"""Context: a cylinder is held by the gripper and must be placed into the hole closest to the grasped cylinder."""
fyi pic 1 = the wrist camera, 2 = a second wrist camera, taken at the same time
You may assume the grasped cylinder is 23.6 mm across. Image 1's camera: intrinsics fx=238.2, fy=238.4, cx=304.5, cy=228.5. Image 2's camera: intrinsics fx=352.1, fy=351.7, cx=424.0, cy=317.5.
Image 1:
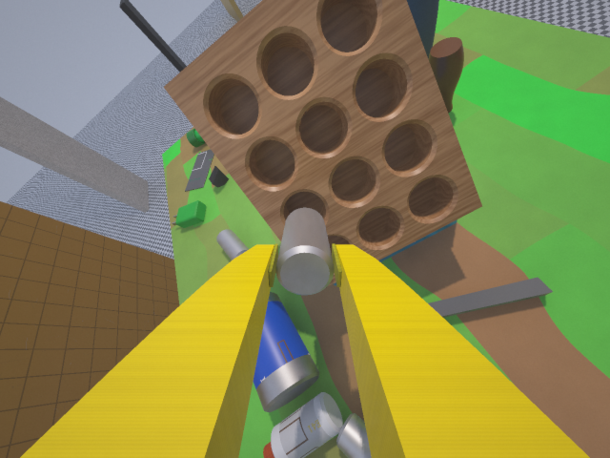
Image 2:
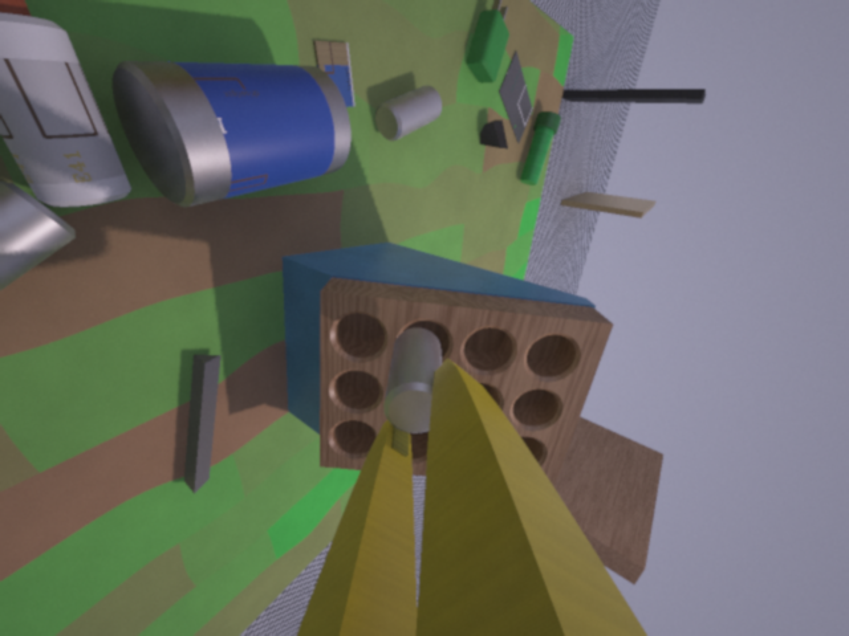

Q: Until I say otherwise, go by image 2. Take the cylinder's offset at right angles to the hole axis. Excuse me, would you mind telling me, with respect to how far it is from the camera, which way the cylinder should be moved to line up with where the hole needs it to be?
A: Farther from the camera
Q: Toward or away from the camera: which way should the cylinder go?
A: Away from the camera
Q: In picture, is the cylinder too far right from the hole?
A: No
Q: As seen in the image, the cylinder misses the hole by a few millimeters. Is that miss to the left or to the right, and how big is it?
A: To the left, 3.8 mm
